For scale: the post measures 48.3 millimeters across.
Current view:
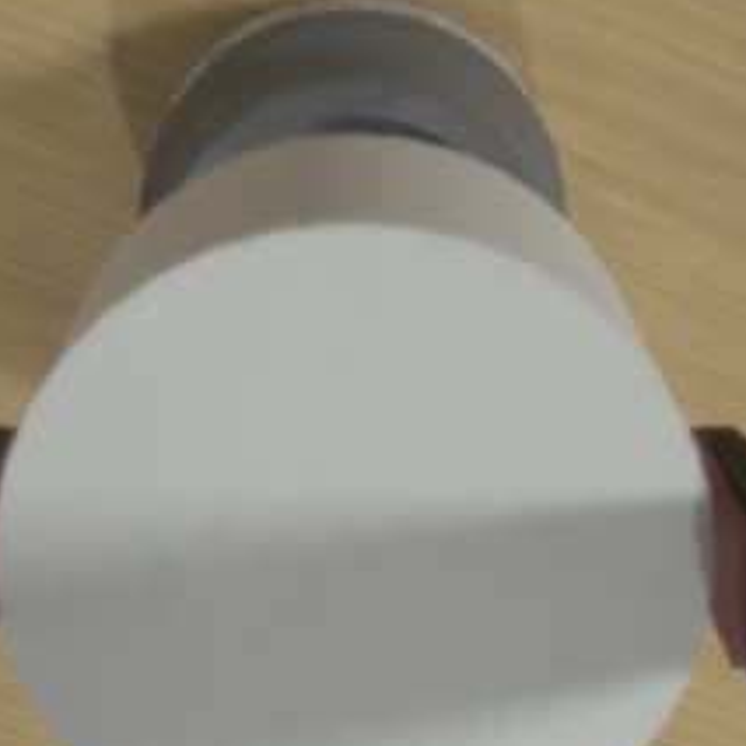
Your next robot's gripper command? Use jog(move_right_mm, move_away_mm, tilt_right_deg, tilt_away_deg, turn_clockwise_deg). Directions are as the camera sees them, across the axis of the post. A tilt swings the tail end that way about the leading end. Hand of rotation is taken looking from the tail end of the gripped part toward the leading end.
jog(0.5, 0.1, 0, 0, 0)
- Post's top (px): (354, 281)
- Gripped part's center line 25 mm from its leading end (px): (353, 563)
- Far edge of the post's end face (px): (359, 466)
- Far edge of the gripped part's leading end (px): (359, 679)
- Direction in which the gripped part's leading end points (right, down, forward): [0.00, -0.19, 0.98]
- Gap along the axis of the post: 36.2 mm
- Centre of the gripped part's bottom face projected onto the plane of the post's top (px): (350, 280)
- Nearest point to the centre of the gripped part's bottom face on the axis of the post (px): (358, 417)
